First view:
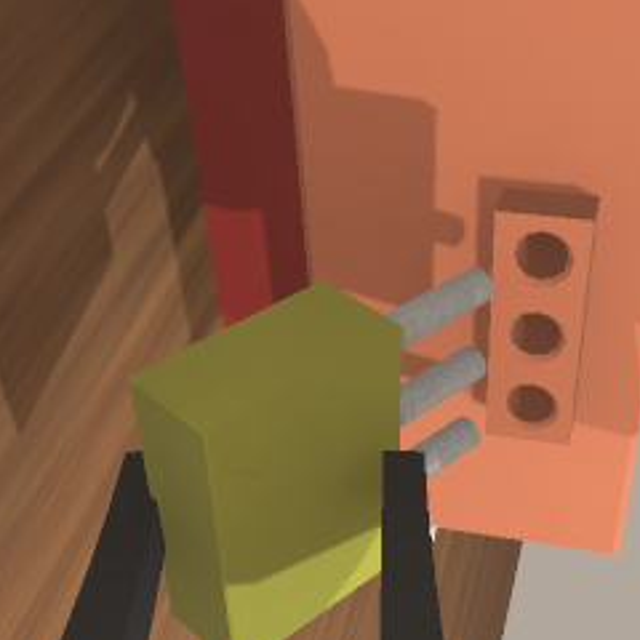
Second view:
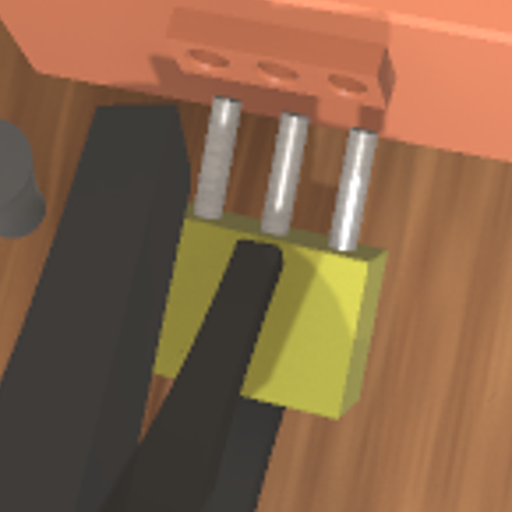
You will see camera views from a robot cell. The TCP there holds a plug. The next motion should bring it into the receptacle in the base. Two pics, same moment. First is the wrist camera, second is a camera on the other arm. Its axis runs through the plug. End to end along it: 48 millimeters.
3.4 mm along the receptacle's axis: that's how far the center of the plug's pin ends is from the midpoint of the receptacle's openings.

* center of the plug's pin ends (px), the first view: [473, 362]
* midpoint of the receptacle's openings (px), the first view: [534, 337]
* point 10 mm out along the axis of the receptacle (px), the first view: [523, 382]
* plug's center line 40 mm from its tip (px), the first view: [241, 502]
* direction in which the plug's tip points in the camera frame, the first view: [0.71, -0.47, 0.53]
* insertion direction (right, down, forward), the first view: [0.23, -0.68, 0.69]
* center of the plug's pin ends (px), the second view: [295, 114]
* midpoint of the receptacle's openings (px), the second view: [276, 73]
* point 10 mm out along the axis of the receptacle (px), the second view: [259, 127]
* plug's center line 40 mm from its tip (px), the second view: [253, 341]
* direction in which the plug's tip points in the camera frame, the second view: [0.21, -0.96, -0.17]
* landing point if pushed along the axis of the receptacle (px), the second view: [301, 97]
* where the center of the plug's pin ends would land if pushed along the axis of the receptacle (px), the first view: [477, 347]

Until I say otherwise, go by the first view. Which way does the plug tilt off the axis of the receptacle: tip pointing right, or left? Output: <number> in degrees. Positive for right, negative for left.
+31

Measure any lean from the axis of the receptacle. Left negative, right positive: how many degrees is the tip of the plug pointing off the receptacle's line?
31°

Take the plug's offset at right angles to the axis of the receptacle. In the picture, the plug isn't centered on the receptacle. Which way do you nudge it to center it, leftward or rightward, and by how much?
Rightward, 7.0 mm

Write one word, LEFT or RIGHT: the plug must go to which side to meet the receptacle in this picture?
RIGHT

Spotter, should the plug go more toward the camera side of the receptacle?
Yes
